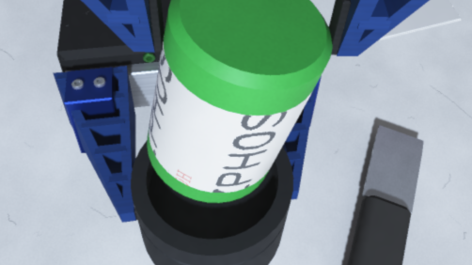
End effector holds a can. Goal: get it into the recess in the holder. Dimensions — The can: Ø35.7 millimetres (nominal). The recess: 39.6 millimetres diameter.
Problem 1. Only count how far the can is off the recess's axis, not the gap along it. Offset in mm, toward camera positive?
-3 mm

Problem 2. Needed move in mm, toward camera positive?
3 mm

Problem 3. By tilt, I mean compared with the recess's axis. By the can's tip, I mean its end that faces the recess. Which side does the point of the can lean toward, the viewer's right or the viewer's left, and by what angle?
The viewer's left, 11°

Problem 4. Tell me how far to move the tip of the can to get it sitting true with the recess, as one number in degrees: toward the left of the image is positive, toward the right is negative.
-11°

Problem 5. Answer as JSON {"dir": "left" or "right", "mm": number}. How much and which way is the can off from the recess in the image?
{"dir": "left", "mm": 1}

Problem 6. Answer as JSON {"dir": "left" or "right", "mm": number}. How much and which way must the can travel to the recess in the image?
{"dir": "right", "mm": 1}
